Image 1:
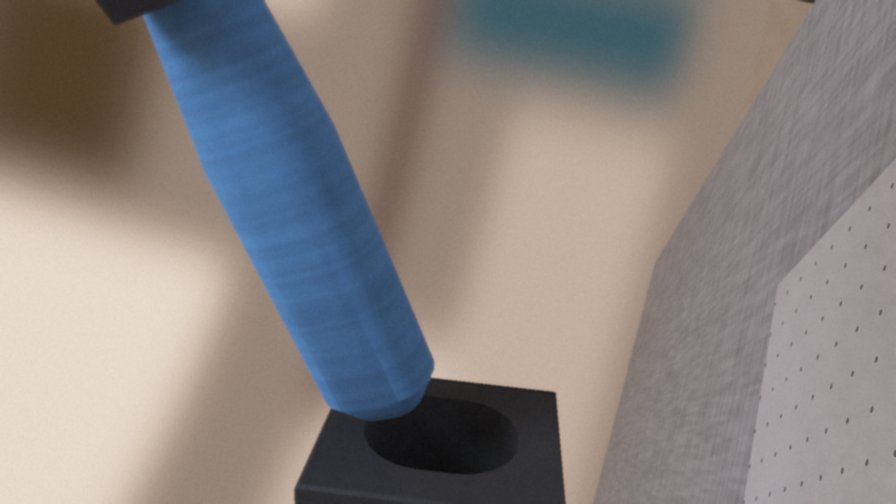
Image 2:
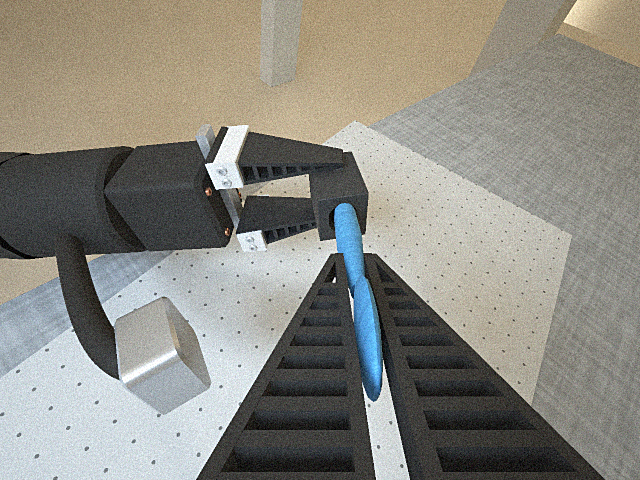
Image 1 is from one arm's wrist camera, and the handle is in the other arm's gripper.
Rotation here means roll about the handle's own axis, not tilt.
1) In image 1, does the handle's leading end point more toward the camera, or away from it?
away
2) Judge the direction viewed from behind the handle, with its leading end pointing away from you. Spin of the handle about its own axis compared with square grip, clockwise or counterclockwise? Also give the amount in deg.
0°
